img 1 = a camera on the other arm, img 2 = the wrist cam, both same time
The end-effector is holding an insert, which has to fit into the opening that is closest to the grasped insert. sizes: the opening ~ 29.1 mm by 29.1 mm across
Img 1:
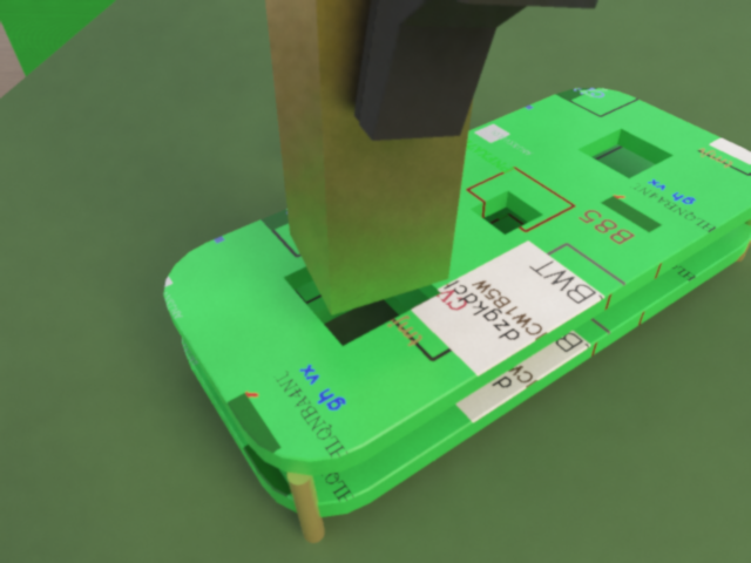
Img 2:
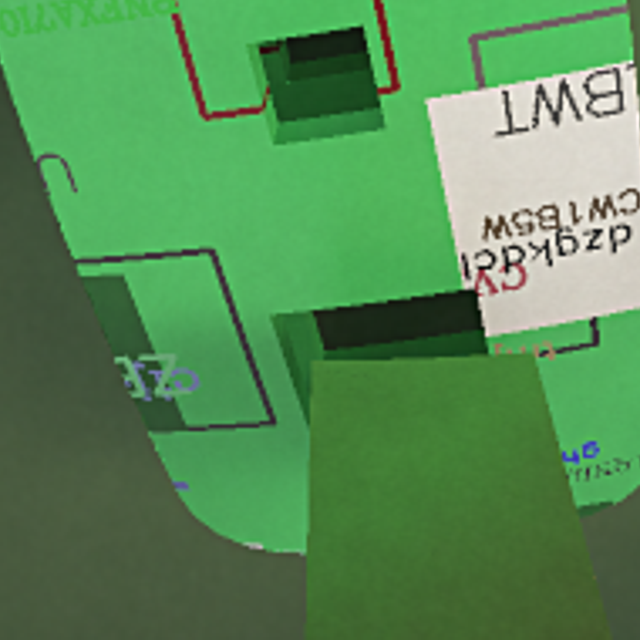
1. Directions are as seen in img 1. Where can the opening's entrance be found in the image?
(360, 285)

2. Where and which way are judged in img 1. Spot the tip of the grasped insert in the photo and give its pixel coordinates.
(366, 255)

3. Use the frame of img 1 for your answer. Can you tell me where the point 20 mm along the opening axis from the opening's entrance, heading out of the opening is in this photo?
(355, 223)

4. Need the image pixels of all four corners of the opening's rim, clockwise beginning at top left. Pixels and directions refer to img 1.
(282, 277), (375, 233), (441, 293), (342, 346)

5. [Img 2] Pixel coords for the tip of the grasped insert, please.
(422, 434)

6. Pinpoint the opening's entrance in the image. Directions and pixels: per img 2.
(391, 375)

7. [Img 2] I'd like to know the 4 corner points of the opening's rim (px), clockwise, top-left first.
(269, 314), (476, 287), (503, 425), (316, 449)

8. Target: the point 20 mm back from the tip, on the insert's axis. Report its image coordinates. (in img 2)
(434, 543)

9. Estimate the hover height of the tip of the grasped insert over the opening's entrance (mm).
13

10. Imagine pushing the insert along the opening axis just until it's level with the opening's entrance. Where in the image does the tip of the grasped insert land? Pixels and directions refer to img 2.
(420, 372)

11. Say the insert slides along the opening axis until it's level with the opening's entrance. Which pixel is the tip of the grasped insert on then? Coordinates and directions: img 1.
(369, 294)

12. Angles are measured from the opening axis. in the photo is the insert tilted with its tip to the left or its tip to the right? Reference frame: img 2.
left

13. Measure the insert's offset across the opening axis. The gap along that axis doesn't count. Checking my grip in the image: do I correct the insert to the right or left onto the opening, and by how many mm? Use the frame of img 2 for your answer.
Left, 4 mm

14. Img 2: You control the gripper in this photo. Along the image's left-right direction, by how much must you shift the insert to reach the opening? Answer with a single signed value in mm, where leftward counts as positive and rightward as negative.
+4 mm

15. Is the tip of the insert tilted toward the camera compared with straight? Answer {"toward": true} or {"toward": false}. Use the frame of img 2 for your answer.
{"toward": false}

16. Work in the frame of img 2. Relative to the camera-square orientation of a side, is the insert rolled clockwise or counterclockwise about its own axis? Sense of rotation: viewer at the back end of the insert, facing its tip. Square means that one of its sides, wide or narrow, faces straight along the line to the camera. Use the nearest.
Clockwise

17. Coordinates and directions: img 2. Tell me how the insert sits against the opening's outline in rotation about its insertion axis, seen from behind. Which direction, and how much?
Clockwise, 11 degrees

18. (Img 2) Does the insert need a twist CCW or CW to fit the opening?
It needs an 11° twist CCW.
